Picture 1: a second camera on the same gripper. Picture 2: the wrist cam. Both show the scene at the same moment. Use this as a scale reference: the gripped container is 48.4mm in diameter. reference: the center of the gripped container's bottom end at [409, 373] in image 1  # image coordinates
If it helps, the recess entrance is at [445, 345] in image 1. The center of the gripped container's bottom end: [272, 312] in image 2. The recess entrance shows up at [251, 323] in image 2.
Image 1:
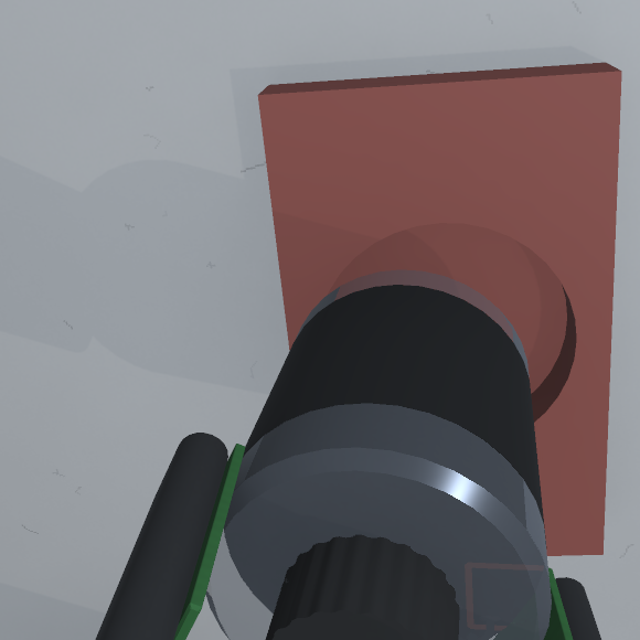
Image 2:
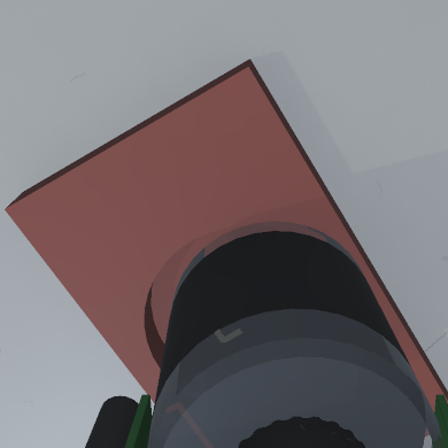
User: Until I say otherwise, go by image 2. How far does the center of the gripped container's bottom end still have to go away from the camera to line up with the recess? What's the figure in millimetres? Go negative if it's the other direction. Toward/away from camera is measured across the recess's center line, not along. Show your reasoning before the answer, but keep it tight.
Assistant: Image 2: leading end at [272, 312], recess at [251, 323]
Image 1: leading end at [409, 373], recess at [445, 345]
Let g be the gap along the axis, d the offset away from image 2's camera, and s the offset to the right in image 2
s ≈ 5.1 mm
In image 2 it looks -2.9 mm out along the axis: 0.52 g + 0.86 d - 0.02 s = -2.9
In image 1 it looks 5.1 mm out along the axis: 0.47 g - 0.73 d - 0.5 s = 5.1
Solving: g = 5.8 mm, d = -6.8 mm
Answer: 6.8
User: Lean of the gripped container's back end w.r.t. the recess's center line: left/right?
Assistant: right
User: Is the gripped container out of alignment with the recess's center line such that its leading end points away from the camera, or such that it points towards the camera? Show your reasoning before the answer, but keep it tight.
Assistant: If it were straight, the gripped container would be seen about 30° from end-on
It's seen about 27° from end-on
Its back end leans 30 - 27 = 3° towards the camera, so its leading end points away from the camera
Answer: away
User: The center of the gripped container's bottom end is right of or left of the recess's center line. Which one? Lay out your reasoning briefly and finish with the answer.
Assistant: Leading end at [272, 312], recess at [251, 323]
Gap along the axis ≈ 5.8 mm
Pushed straight in, it lands at [272, 300]
Its miss has a component of 20.1 px right
Scale that way ≈ 3.93 px/mm
Offset = 20.1 / 3.93 = 5.1 mm
Answer: right
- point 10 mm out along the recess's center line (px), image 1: [448, 368]
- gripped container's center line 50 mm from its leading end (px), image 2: [292, 444]
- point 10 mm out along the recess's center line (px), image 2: [250, 345]
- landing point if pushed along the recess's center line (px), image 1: [409, 359]
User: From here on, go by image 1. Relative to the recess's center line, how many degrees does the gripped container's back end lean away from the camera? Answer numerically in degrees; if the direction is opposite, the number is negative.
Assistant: 1
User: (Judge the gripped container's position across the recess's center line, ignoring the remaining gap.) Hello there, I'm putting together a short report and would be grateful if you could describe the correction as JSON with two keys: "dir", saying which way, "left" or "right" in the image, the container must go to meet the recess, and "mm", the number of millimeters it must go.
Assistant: {"dir": "right", "mm": 7.9}
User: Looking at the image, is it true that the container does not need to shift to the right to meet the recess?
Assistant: No
